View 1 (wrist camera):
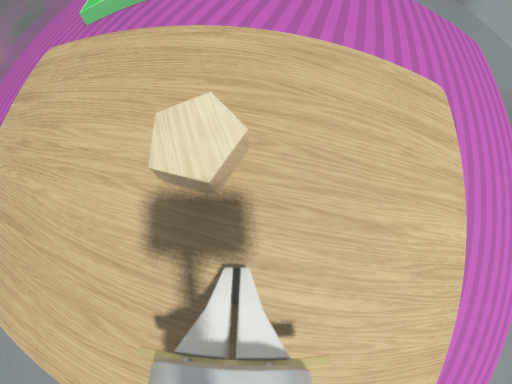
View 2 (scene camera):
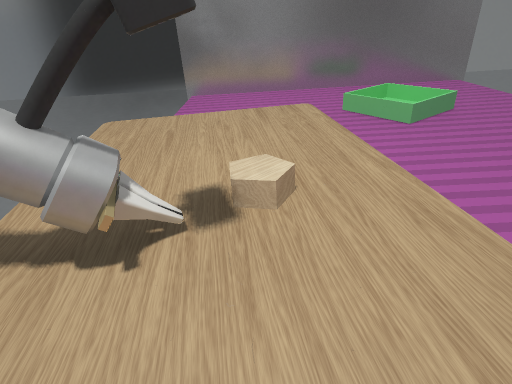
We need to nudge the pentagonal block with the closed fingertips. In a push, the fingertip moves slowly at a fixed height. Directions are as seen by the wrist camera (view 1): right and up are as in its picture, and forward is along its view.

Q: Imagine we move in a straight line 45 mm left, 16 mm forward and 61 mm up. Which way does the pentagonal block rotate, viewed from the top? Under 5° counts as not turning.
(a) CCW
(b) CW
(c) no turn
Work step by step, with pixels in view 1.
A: The push goes from (237, 269) to (175, 172).
In view 1, it goes mostly up.
The center of mass is at (197, 144).
The push's line passes left of the center of mass.
Pushing up, left of the center of mass, turns it clockwise.
Answer: b

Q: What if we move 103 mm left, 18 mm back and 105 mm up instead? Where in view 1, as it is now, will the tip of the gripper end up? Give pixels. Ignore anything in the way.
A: (86, 108)

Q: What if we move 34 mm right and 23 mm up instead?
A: (293, 233)

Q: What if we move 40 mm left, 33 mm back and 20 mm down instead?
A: (160, 317)

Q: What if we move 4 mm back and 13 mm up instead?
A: (236, 250)
